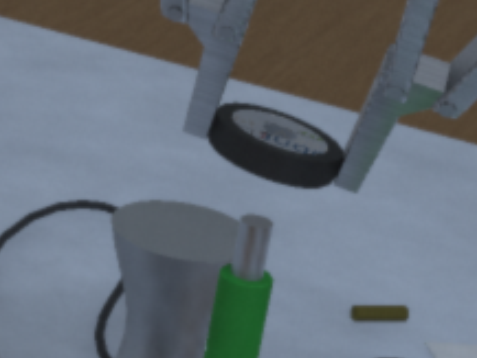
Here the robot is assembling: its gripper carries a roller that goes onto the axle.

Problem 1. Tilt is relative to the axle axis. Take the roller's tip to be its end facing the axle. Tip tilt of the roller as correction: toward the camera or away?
As correction, the tip should be tilted 2° away from the camera.
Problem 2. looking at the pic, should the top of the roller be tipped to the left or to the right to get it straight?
left
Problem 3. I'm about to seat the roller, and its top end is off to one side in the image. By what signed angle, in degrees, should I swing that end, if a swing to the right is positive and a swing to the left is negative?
-9°
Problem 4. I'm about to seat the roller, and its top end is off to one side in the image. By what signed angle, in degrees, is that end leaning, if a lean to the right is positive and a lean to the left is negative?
9°
